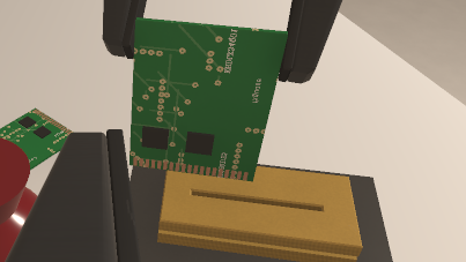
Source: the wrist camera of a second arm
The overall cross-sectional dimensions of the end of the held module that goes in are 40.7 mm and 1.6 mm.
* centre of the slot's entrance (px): [255, 199]
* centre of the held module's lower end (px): [190, 172]
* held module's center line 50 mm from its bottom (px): [208, 41]
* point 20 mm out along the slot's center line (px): [267, 153]
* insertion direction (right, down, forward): [0.01, 0.75, 0.67]
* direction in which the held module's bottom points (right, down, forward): [0.01, 0.75, 0.67]
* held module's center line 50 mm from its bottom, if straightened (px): [208, 41]
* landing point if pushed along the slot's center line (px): [189, 177]
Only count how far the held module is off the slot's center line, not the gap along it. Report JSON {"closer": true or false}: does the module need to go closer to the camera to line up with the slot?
{"closer": true}
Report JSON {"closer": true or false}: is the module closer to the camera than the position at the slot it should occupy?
{"closer": false}
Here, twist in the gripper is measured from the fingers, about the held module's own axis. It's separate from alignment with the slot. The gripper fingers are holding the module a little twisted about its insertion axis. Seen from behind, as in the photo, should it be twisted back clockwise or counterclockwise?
Clockwise
